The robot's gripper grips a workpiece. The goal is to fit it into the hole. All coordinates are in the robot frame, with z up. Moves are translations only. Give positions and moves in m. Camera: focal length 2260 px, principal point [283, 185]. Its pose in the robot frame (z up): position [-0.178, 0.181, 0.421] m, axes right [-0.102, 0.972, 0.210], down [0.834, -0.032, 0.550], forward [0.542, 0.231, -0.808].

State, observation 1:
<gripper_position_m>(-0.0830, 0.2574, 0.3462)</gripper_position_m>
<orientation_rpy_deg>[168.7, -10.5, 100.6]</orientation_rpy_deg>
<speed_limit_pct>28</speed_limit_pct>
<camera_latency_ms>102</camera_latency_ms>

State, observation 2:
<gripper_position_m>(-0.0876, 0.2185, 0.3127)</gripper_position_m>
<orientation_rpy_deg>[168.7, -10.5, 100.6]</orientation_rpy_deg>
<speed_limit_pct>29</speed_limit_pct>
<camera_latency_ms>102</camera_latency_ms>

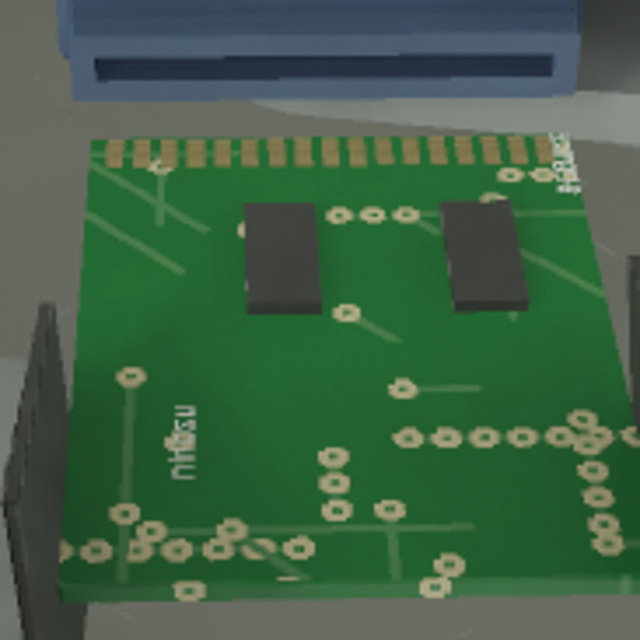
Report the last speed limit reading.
29%
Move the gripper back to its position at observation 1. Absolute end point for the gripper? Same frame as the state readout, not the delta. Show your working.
Now at (-0.0876, 0.2185, 0.3127)
Move by (0.0046, 0.0389, 0.0335)
x: -0.0876 + 0.0046 = -0.0830
y: 0.2185 + 0.0389 = 0.2574
z: 0.3127 + 0.0335 = 0.3462
Answer: (-0.0830, 0.2574, 0.3462)
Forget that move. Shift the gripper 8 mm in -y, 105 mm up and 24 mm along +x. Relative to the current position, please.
(0.0240, -0.0080, 0.1050)
